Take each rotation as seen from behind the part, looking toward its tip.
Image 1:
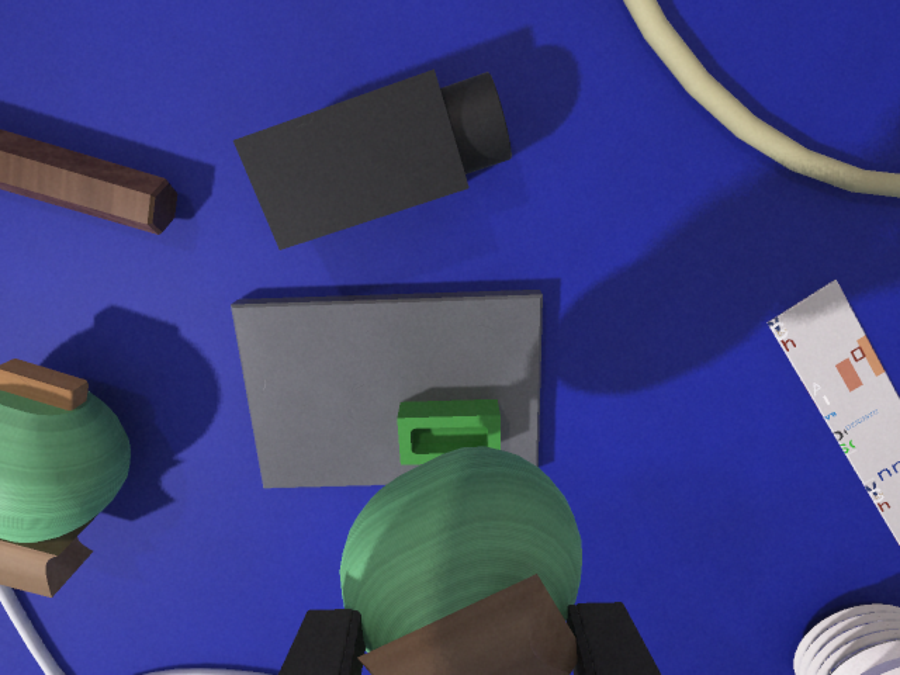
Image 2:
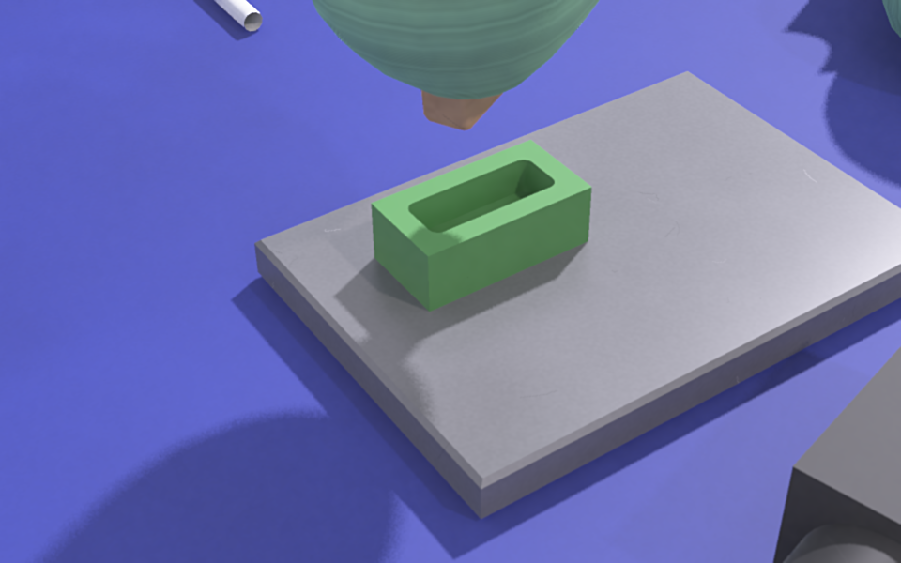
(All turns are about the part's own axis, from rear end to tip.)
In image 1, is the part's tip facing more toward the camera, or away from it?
away
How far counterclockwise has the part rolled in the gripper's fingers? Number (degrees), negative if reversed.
26
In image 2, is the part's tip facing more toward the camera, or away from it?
away
